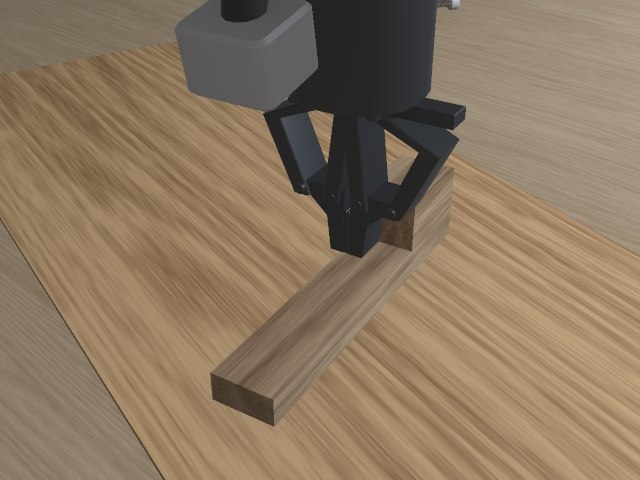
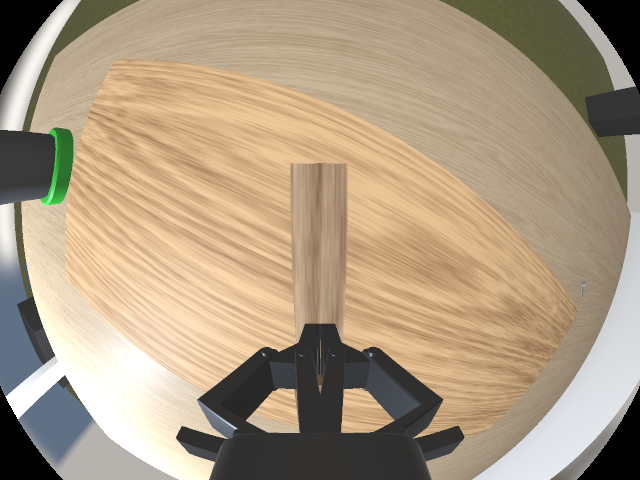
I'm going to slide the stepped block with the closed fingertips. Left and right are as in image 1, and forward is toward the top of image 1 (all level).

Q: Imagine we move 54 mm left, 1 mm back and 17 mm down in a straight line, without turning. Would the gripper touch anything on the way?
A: No.
